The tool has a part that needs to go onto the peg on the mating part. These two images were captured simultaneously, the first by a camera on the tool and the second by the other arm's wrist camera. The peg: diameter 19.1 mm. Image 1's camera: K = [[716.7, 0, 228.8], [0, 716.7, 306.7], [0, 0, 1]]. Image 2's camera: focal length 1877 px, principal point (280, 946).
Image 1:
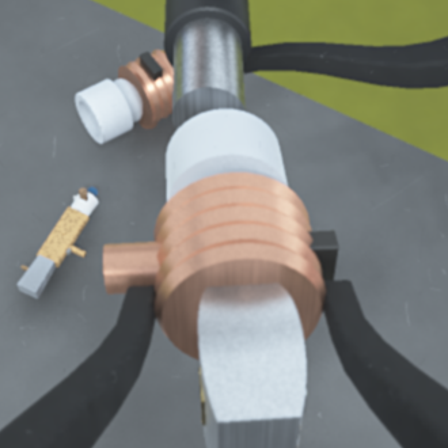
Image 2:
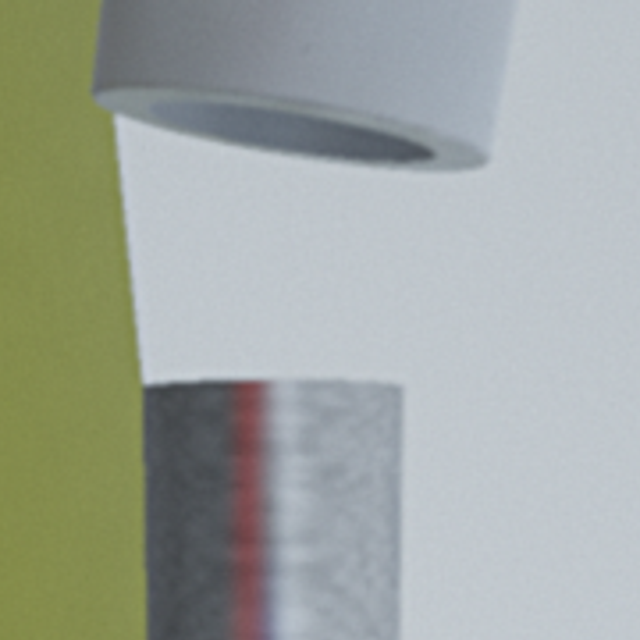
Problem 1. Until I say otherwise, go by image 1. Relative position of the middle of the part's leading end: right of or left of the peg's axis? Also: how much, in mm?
right, 3.3 mm
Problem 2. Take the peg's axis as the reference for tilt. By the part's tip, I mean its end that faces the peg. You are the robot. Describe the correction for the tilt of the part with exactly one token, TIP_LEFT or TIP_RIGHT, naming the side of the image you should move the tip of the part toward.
TIP_RIGHT
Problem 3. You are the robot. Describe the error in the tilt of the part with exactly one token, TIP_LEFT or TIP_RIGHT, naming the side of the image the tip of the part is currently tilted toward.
TIP_LEFT
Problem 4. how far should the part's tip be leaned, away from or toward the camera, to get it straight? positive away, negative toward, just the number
-8.7°
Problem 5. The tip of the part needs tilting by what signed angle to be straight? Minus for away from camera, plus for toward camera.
+8.7°
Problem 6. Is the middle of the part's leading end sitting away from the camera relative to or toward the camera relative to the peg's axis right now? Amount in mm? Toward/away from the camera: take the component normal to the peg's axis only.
toward, 1.4 mm
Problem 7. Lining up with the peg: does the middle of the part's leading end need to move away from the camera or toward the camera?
away
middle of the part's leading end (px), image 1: (223, 158)
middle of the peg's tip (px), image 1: (209, 117)
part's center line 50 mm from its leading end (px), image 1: (241, 308)
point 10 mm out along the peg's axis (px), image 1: (209, 144)
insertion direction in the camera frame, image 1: [-0.03, -0.83, 0.56]
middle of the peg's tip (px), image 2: (273, 386)
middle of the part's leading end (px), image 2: (291, 133)
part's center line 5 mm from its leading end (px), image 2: (303, 54)
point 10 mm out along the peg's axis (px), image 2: (273, 240)
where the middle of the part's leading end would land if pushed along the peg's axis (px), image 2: (291, 383)
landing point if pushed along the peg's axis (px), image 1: (221, 112)
